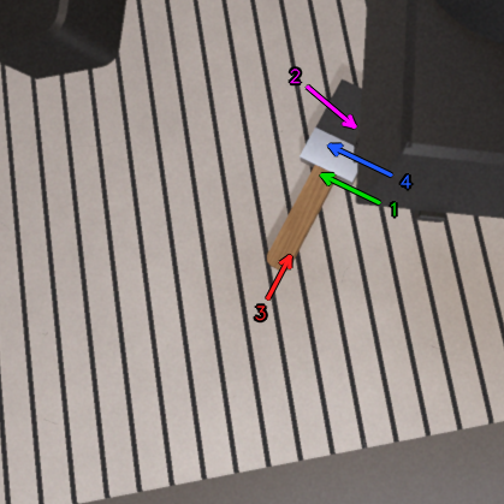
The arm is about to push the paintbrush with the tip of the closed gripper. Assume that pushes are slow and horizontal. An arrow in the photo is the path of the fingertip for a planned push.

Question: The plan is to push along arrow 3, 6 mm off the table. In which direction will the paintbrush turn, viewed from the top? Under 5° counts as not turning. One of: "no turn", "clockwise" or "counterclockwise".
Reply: no turn
